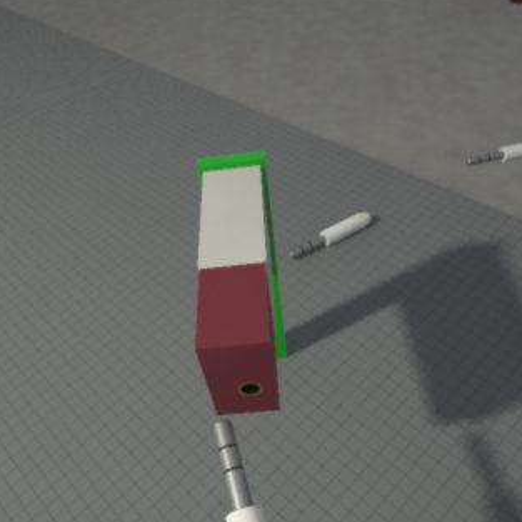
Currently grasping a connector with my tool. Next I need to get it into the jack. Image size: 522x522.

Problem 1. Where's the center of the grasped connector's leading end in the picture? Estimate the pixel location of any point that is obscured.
(221, 422)
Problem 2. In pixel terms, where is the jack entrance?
(250, 389)
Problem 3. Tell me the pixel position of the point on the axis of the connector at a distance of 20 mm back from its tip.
(236, 480)
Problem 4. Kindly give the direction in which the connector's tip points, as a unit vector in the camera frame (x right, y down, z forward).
[-0.26, -0.79, 0.55]
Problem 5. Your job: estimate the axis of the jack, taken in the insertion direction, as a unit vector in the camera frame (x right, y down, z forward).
[-0.02, -0.77, 0.64]
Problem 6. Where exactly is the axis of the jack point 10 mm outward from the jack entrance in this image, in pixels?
(251, 415)
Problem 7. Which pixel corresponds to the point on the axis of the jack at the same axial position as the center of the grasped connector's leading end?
(251, 414)
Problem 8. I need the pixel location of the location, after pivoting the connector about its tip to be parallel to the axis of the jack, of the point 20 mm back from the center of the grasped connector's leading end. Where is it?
(221, 480)
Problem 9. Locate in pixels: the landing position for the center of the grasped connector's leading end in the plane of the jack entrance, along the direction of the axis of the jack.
(222, 397)
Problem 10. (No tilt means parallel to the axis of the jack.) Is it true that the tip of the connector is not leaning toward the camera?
No
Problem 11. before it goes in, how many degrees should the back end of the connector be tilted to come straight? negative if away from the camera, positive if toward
+5°
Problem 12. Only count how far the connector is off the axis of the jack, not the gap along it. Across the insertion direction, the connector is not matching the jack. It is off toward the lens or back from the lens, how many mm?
Back from the lens, 5.3 mm.
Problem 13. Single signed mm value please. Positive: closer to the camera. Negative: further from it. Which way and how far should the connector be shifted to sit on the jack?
5.3
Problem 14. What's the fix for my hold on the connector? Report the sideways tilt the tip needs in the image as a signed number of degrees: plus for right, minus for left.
14°
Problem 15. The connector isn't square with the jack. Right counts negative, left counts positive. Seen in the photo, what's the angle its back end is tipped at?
-14°
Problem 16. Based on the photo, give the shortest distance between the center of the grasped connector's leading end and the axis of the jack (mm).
11.1
